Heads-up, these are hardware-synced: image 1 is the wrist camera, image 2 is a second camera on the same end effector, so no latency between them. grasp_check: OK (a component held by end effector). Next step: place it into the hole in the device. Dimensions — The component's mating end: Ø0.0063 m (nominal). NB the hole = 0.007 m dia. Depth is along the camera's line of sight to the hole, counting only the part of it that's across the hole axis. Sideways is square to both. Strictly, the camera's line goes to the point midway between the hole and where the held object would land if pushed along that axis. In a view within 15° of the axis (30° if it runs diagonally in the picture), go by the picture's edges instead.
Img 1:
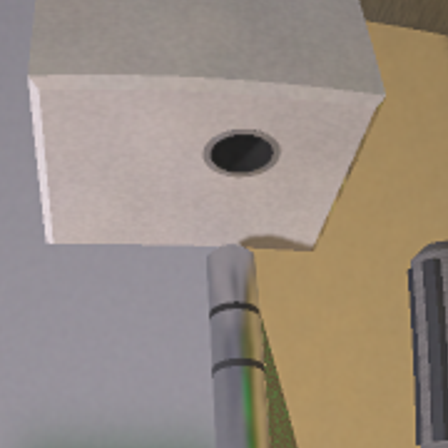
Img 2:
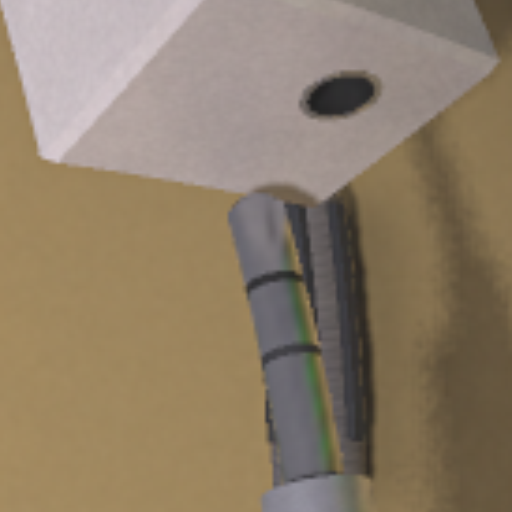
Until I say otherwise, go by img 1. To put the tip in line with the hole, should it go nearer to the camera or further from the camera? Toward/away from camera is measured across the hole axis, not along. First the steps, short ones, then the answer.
Img 1: tip at (230, 253), hole at (241, 153)
Img 2: tip at (253, 203), hole at (341, 95)
Let g be the gap along the axis, d the offset away from img 1's camera, and s the offset to the right in img 1
s ≈ -2.4 mm
In img 1 it looks 12.8 mm out along the axis: 0.77 g + 0.64 d + 0.01 s = 12.8
In img 2 it looks -12.8 mm across the axis (right is positive): -0.63 d + 0.78 s = -12.8
Solving: g = 2.2 mm, d = 17.3 mm
So: Nearer
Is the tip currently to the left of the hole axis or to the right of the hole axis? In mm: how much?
2.4 mm left
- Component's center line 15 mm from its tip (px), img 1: (237, 357)
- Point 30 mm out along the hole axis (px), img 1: (263, 402)
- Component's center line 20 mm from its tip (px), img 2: (297, 389)
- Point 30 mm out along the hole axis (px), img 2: (429, 410)
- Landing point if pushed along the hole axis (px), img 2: (248, 183)
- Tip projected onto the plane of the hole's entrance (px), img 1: (229, 239)
